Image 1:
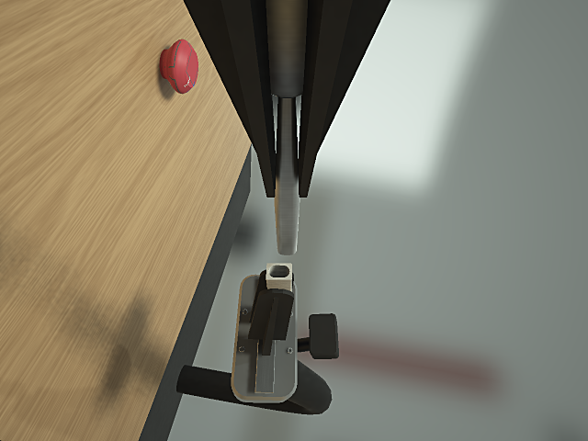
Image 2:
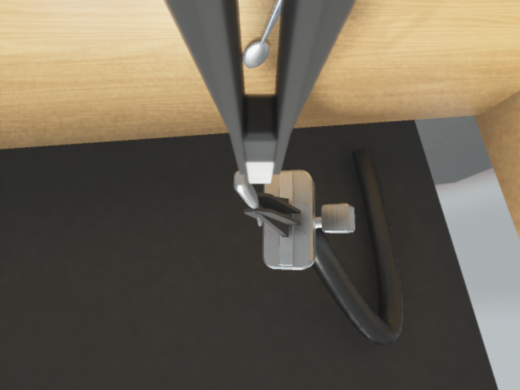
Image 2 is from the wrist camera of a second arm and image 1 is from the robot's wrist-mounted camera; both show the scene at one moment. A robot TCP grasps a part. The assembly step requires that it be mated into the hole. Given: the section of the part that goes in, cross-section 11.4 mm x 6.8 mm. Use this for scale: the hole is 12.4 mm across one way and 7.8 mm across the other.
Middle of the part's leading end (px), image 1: [287, 252]
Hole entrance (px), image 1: [279, 271]
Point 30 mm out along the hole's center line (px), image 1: [278, 248]
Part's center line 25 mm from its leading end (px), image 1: [286, 234]
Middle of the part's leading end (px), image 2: [239, 179]
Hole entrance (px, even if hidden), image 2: [260, 168]
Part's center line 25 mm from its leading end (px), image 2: [245, 188]
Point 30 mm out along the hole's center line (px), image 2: [260, 181]
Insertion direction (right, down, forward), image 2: [0.00, -0.17, -0.98]
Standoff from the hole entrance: 5.0 mm
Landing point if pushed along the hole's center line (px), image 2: [238, 177]
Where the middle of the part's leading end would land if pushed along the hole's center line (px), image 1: [286, 255]
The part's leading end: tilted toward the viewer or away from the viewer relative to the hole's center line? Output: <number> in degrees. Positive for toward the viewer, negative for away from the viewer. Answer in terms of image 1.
-4
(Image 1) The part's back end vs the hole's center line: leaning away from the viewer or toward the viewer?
Toward
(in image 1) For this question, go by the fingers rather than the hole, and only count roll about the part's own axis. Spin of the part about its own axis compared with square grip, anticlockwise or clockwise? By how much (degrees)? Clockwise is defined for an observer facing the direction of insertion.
0°
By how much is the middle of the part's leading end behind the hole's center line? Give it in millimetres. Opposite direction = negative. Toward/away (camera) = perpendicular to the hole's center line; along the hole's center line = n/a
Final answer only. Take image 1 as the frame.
10.1
